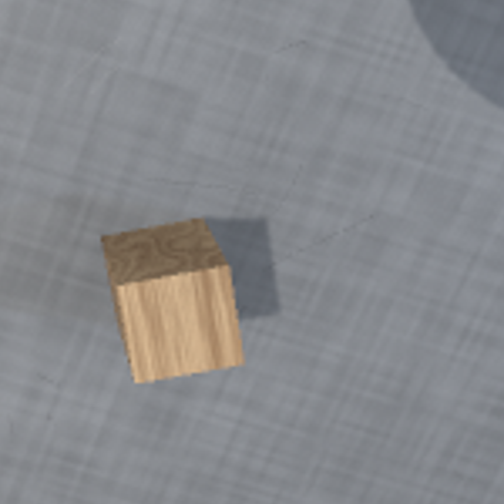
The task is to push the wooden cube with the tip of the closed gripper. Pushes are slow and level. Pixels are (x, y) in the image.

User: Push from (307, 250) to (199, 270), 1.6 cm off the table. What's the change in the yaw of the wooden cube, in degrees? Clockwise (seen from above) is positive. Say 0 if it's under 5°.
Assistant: -31

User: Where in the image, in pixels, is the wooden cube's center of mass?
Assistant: (170, 297)

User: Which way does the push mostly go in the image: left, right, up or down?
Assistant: left
